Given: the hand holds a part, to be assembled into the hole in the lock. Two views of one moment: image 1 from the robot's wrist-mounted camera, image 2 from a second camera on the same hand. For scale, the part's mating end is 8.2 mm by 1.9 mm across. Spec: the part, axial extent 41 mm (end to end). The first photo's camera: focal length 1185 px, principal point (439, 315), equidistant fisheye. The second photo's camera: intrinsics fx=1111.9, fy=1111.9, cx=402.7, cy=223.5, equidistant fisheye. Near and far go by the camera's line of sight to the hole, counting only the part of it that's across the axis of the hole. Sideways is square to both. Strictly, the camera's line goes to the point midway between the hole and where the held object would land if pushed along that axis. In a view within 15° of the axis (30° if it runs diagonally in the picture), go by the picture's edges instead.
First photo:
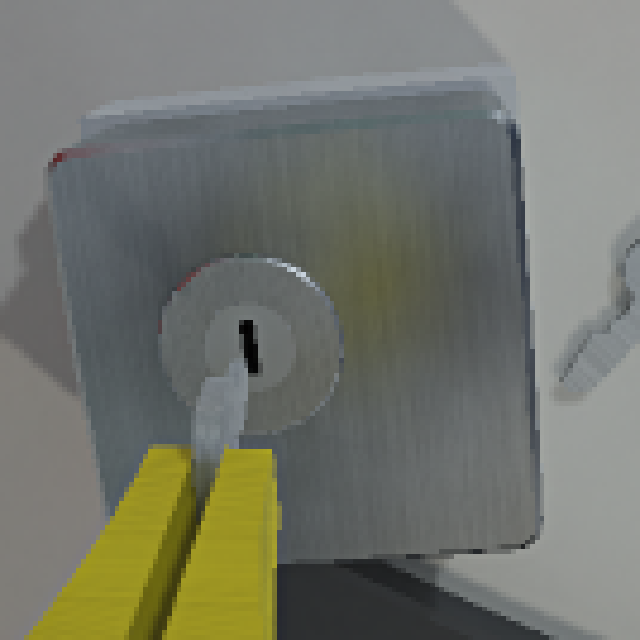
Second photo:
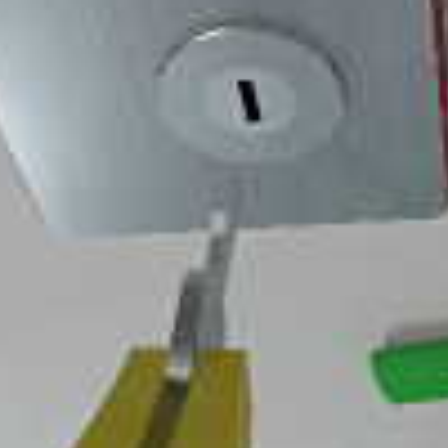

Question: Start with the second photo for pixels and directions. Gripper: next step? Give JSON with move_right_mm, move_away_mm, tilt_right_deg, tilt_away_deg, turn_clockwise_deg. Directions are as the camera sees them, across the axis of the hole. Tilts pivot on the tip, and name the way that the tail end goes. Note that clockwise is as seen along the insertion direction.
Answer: {"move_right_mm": 0.9, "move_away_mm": 0.4, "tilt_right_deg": 3, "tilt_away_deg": -1, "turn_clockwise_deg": -5}
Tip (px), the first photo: (241, 380)
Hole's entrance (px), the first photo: (249, 348)
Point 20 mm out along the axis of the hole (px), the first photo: (228, 393)
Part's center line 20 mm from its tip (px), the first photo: (227, 432)
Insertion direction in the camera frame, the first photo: [0.00, -0.28, 0.96]
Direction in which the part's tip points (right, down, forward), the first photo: [-0.07, -0.27, 0.96]
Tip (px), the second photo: (235, 166)
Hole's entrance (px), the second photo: (250, 101)
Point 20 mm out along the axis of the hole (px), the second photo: (237, 205)
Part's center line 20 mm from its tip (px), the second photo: (212, 283)
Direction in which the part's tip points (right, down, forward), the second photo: [0.06, -0.79, 0.62]
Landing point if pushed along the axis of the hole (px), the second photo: (244, 99)
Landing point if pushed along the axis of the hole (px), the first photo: (255, 351)
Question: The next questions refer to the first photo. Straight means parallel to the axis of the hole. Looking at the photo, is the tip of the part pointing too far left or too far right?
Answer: It's pointing too far left.
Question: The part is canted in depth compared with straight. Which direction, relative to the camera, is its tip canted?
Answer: Away from the camera
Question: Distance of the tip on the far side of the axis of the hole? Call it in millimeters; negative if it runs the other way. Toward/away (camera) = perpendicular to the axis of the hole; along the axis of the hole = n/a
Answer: 0.1
